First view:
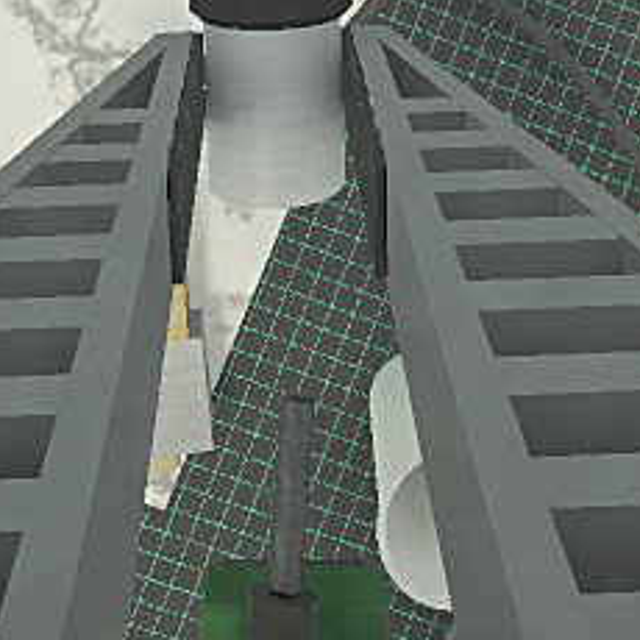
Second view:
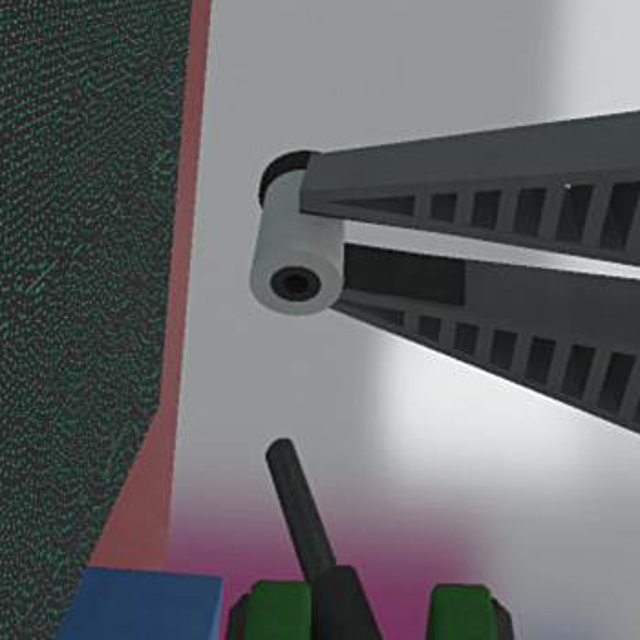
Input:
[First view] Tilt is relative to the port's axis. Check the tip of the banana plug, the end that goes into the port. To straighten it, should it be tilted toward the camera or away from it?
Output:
Toward the camera
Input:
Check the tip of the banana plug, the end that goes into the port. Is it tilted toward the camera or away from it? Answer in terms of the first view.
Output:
Away from it
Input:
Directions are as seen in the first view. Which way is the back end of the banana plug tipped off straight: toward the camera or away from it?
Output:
The back end is tipped toward the camera.
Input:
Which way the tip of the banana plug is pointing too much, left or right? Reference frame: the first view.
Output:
It points too much to the right.
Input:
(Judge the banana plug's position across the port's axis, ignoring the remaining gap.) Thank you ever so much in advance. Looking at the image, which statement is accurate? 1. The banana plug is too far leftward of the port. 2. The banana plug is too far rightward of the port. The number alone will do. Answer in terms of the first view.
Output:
2
